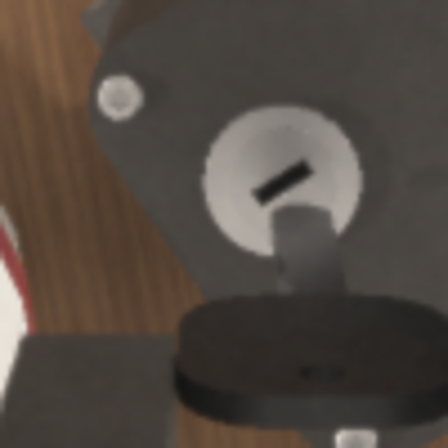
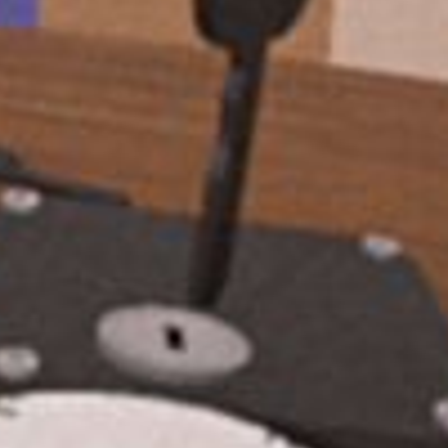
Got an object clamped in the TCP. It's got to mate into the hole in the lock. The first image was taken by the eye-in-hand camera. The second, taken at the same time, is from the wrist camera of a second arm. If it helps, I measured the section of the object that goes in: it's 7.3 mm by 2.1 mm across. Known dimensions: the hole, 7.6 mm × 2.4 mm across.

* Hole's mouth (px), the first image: (282, 182)
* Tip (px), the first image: (298, 211)
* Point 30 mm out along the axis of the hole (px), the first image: (291, 263)
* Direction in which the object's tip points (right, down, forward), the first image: [0.00, -0.29, 0.96]
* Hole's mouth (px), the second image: (174, 338)
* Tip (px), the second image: (203, 307)
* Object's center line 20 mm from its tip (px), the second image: (229, 149)
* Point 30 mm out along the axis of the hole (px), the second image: (213, 101)
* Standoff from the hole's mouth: 4 mm
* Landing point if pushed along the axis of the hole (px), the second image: (197, 340)
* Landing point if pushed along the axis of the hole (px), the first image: (296, 201)
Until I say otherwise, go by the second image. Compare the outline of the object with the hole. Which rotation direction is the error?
Clockwise
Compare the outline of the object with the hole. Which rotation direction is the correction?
Counterclockwise
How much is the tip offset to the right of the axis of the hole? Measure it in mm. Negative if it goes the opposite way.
3
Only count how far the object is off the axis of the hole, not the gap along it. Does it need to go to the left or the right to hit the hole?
left
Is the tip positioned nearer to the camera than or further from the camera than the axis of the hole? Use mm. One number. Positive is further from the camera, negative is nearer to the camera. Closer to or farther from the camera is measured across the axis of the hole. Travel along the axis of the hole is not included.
1
